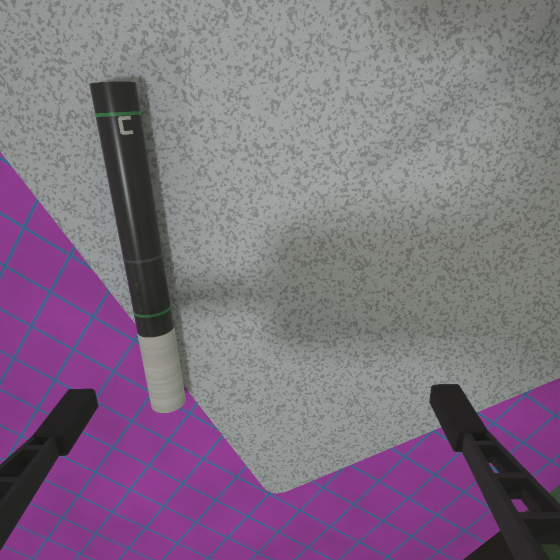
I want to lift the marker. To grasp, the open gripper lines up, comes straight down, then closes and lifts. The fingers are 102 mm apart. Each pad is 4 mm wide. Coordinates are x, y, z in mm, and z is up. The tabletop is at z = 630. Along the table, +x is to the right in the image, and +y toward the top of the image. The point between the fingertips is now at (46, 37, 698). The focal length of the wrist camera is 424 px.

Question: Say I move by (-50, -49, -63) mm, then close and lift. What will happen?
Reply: It's held firmly, and lifts cleanly.
